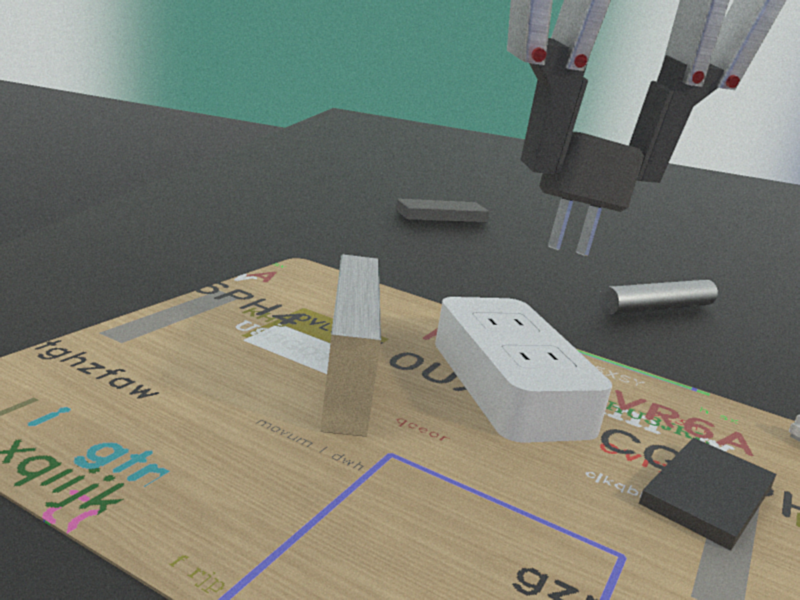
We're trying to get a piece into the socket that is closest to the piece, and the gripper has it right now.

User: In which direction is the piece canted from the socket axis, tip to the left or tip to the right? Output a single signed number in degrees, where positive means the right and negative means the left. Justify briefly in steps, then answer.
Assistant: Tip at (567, 251)
30 mm back along its center line: (590, 173)
If it were straight, that would be at (585, 173)
The difference has a component of 4.1 px to the right
At about 2.79 px/mm, that's 4.1 / 2.79 = 1.5 mm
Its upper end leans asin(1.5 / 30) = 3° that way, so its tip points to the left
So: -3

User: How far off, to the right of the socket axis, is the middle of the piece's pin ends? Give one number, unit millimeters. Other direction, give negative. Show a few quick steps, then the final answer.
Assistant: Tip at (567, 251), socket at (538, 356)
Gap along the axis ≈ 45.9 mm
Pushed straight in, it lands at (542, 359)
Its miss has a component of 4.4 px to the right
Scale that way ≈ 2.54 px/mm
Offset = 4.4 / 2.54 = 1.7 mm
So: +1.7

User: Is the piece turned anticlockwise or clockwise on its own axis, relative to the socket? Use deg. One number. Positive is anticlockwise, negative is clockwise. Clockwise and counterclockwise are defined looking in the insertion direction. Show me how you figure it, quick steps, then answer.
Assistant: Across its tip, its midline runs from (551, 247) to (583, 254)
Matched to the socket, that would run from (551, 247) to (583, 254)
So it's rolled about 0°
So: 0

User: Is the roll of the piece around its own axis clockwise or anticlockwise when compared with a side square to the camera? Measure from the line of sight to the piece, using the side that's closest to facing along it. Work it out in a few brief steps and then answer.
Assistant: Across its tip, its midline runs from (551, 247) to (583, 254)
Square to the camera, that would run from (549, 246) to (586, 256)
So it's rolled about 32° anticlockwise
So: Anticlockwise

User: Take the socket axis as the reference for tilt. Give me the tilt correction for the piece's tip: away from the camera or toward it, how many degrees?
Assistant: Away from the camera, 11°

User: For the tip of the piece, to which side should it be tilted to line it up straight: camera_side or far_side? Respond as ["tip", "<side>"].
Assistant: ["tip", "far_side"]

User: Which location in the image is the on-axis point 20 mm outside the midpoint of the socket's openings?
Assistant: (549, 310)

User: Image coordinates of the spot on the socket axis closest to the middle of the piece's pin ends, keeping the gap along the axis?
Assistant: (563, 248)

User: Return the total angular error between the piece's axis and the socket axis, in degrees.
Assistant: 12°
